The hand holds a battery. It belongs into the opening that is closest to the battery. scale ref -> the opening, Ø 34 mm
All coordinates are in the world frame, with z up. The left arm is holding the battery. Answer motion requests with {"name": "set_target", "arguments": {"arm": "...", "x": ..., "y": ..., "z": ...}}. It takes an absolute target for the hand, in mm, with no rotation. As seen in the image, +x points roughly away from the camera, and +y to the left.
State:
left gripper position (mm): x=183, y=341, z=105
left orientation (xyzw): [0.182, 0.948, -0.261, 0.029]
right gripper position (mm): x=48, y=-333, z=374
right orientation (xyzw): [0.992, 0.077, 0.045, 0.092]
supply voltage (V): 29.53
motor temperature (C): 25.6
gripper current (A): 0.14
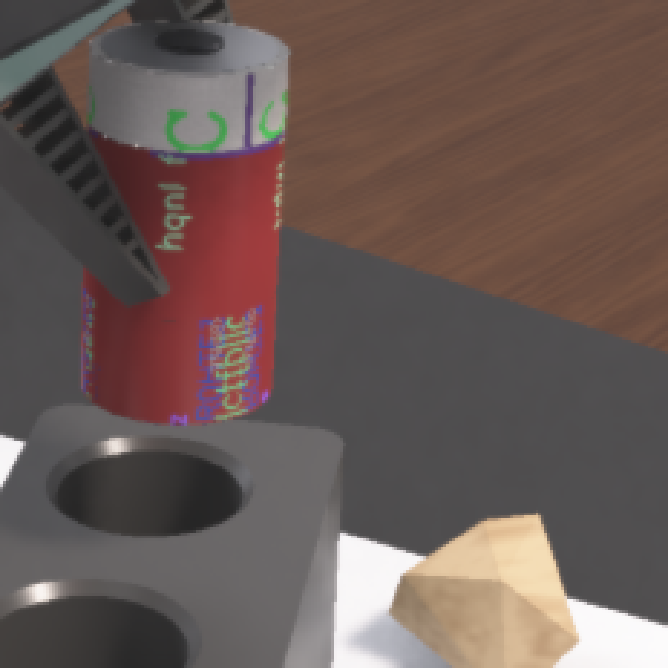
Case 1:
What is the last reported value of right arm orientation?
[0.992, 0.077, 0.045, 0.092]

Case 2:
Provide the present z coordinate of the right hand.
374 mm
